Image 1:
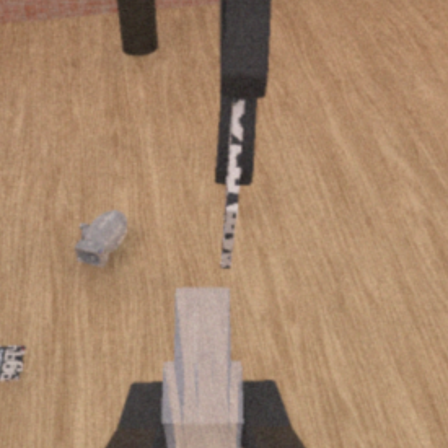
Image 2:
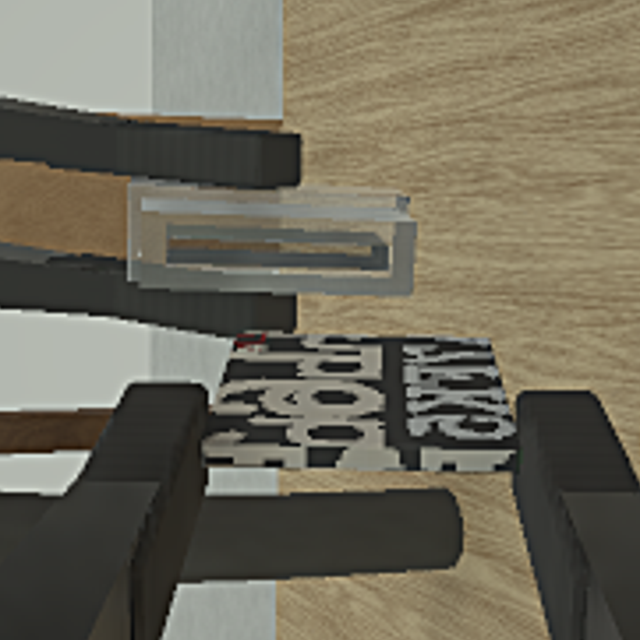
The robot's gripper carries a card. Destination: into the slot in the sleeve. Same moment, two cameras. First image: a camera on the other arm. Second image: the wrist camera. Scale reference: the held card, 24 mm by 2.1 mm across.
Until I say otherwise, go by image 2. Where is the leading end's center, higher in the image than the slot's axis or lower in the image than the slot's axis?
lower
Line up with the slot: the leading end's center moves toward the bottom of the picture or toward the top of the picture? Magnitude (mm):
5.2 mm up
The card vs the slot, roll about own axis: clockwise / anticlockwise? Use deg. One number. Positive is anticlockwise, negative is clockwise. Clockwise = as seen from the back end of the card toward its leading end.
3
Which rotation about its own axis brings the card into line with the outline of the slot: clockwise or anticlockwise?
clockwise
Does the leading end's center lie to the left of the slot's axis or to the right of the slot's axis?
right
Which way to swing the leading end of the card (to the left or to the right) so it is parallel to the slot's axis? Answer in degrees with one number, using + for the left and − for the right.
8
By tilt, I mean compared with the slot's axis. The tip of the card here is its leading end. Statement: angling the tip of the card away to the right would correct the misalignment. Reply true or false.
false
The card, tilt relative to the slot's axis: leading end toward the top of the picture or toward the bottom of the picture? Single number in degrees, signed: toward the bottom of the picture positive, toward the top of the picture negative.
-4
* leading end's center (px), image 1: (228, 242)
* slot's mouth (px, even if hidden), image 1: (204, 334)
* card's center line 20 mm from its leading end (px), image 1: (233, 159)
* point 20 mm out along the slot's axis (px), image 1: (203, 243)
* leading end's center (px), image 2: (362, 344)
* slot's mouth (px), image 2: (279, 255)
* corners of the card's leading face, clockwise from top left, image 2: (237, 331), (488, 336), (487, 357), (237, 352)
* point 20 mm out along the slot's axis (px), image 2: (297, 284)
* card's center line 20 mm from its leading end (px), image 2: (361, 408)
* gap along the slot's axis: 24.7 mm
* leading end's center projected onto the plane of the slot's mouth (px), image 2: (331, 300)
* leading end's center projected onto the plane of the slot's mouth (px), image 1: (230, 350)
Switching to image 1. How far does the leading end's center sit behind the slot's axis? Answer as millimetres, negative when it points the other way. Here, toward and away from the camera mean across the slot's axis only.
6.1
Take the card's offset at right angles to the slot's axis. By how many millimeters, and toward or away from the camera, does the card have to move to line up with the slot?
6.1 mm toward the camera.
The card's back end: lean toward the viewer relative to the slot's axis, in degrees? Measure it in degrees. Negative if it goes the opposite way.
8
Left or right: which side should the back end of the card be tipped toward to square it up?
Left
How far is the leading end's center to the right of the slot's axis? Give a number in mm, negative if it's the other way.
4.9
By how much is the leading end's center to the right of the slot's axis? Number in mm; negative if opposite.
4.9
